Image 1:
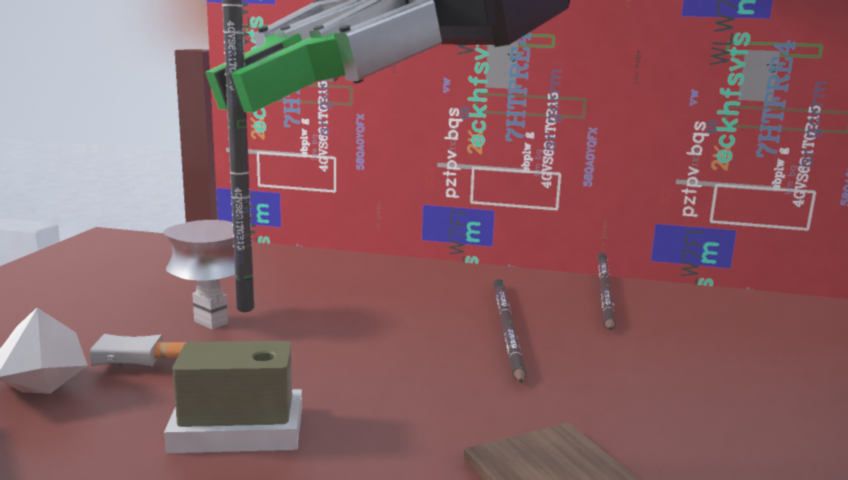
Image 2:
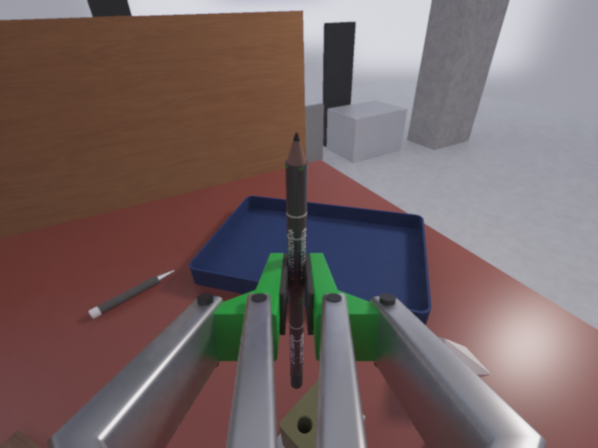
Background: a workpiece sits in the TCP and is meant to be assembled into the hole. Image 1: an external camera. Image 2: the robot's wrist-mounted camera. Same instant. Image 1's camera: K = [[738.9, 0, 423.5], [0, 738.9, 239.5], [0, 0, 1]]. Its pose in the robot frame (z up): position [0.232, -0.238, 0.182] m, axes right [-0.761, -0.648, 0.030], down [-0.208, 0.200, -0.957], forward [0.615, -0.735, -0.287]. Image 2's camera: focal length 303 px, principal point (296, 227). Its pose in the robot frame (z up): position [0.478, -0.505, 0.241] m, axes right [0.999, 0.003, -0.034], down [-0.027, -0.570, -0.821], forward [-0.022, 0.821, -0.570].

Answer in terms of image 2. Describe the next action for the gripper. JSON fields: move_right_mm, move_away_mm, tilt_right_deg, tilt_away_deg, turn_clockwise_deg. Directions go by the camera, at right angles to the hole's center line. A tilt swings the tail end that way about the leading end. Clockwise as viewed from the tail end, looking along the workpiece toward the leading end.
{"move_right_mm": 3.3, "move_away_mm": -11.6, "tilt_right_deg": -2, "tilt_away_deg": 1, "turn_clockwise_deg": 0}
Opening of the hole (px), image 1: (263, 355)
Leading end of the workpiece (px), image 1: (245, 310)
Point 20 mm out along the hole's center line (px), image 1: (262, 313)
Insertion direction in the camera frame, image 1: [-0.03, 0.96, 0.29]
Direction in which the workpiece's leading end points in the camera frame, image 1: [-0.02, 0.97, 0.25]
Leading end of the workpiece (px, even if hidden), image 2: (296, 383)
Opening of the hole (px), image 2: (304, 424)
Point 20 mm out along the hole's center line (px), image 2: (303, 408)
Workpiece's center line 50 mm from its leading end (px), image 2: (296, 332)
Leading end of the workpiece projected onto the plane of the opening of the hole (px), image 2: (297, 405)
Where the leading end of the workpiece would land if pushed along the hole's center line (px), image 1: (248, 367)
